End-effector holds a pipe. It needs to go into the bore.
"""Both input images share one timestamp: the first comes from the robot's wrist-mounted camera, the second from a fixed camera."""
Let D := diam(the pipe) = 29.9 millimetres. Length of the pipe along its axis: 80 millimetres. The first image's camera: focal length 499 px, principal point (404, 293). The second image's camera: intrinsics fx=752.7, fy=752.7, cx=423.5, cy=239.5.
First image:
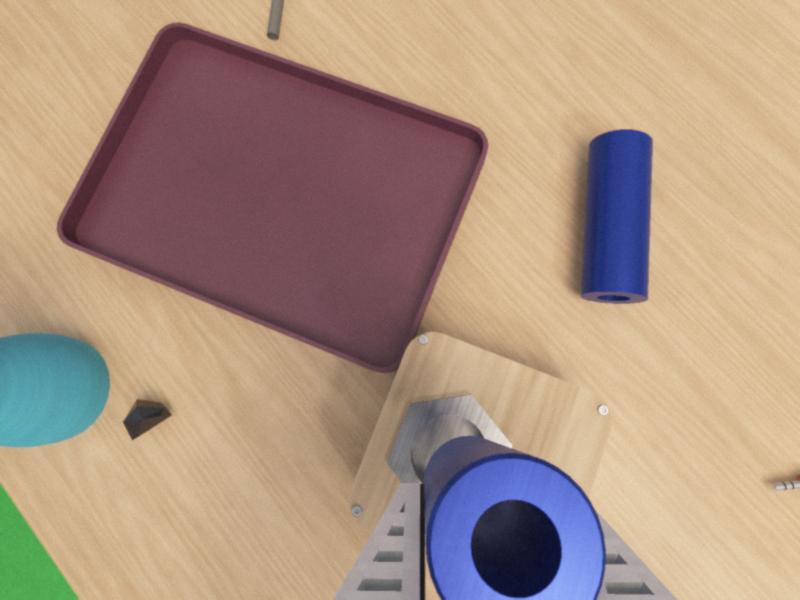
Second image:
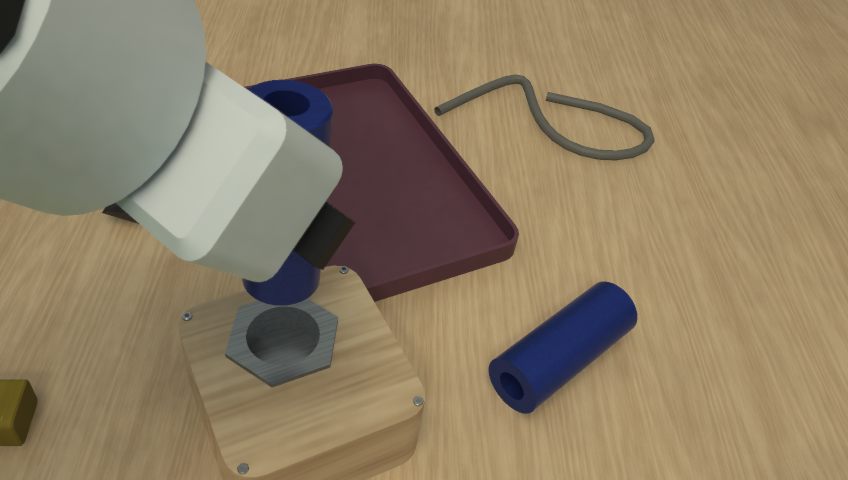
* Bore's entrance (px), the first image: (449, 454)
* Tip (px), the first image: (470, 484)
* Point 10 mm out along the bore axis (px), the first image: (450, 458)
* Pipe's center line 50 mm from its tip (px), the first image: (491, 513)
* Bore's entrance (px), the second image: (283, 334)
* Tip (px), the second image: (281, 277)
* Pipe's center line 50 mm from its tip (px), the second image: (284, 176)
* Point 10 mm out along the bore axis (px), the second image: (282, 320)
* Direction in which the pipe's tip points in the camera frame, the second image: [-0.15, 0.73, 0.67]
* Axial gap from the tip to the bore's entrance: 43.4 mm
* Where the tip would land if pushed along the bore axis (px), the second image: (284, 344)
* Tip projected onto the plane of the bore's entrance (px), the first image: (460, 462)
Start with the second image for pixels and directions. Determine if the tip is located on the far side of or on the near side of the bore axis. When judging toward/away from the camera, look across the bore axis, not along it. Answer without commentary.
Near side
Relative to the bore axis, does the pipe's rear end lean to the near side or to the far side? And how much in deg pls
Far side, 2°
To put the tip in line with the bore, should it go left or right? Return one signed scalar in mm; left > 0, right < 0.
0.4
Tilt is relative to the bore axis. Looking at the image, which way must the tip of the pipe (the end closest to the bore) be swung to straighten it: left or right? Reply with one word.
right
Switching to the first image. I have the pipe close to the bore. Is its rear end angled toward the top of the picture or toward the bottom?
Top
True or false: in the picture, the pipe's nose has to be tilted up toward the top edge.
True
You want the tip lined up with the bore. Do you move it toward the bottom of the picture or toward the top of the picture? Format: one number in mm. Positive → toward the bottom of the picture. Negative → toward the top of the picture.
-3.0
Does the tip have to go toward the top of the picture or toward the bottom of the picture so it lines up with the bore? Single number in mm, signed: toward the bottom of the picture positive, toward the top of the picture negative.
-3.0
